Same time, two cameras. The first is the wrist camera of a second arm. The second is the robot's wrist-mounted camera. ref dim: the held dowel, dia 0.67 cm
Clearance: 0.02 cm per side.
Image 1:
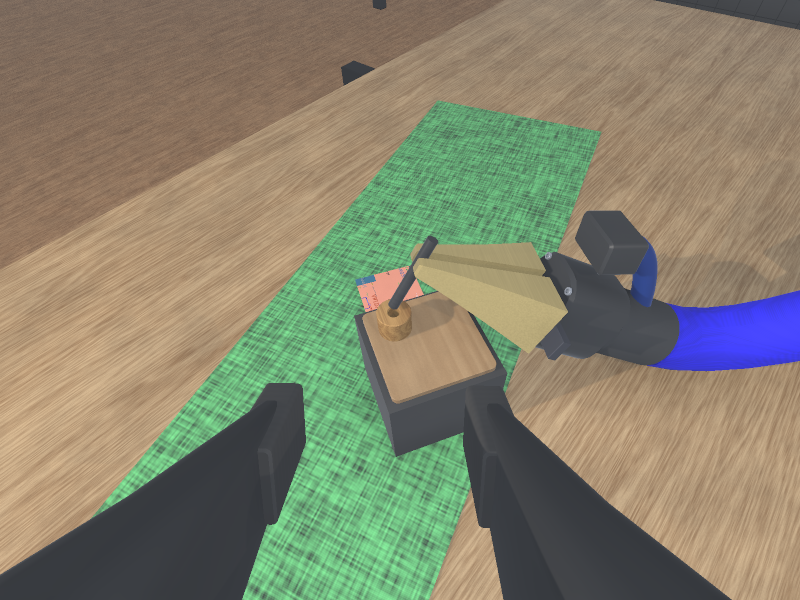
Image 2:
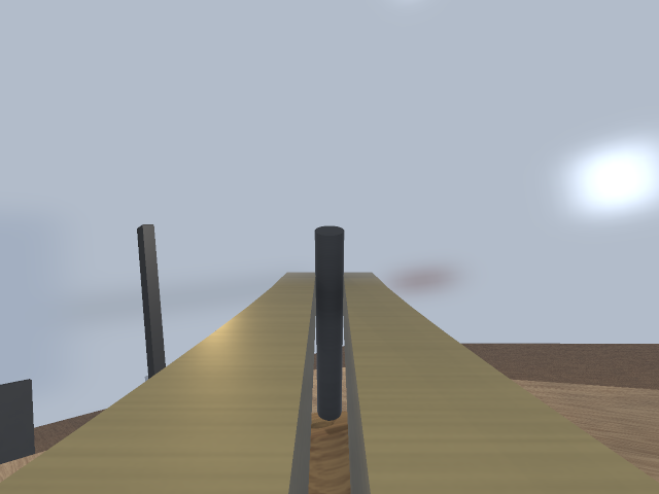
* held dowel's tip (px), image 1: (393, 305)
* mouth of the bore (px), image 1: (393, 311)
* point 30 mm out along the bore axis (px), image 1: (390, 279)
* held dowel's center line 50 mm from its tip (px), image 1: (430, 243)
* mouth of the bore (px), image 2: (320, 422)
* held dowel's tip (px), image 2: (329, 411)
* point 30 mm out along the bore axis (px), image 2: (307, 314)
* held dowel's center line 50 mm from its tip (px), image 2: (329, 243)
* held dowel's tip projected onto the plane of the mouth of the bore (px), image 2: (330, 421)
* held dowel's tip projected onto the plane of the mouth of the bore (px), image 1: (393, 308)
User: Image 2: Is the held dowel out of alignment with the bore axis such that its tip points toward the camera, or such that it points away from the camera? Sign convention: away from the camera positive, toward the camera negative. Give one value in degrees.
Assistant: 29
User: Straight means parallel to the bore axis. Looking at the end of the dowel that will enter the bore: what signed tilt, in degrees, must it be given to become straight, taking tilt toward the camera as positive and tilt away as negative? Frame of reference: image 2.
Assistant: 29°
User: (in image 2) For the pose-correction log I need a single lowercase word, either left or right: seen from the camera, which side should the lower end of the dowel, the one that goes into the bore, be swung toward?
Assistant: right
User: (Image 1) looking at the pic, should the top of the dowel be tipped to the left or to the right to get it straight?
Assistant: left
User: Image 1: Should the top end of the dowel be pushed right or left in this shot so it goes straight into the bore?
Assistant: Left.
